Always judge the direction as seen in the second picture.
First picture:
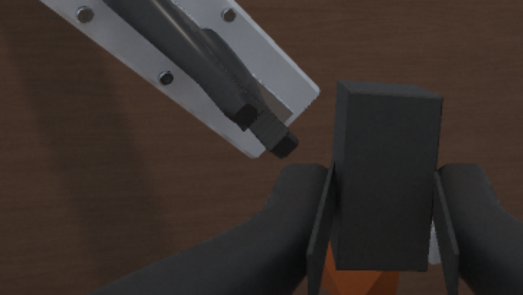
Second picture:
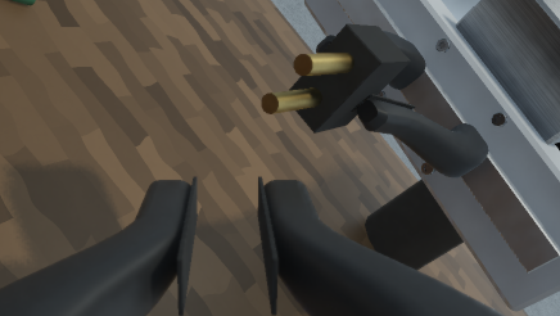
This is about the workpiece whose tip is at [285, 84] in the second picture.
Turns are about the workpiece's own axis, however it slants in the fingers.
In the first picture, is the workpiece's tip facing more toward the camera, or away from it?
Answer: away
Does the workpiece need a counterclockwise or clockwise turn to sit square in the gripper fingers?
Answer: clockwise
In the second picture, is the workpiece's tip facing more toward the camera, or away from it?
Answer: toward
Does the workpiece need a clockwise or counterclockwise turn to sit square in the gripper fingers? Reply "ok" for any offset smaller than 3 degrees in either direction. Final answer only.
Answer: clockwise
